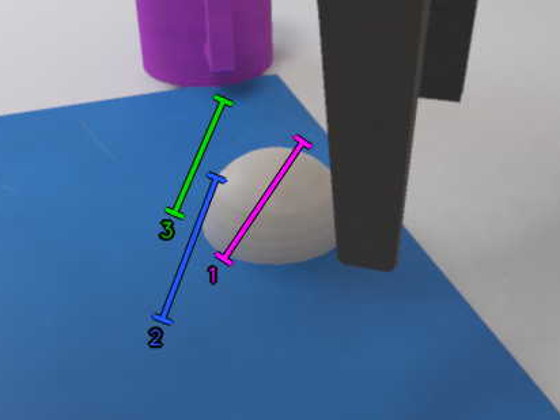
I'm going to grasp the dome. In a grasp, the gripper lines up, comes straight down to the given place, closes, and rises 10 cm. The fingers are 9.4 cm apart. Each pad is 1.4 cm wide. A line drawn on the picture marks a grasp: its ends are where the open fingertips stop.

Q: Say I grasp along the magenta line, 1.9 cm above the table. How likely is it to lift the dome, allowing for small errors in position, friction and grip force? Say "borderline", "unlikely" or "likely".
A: unlikely
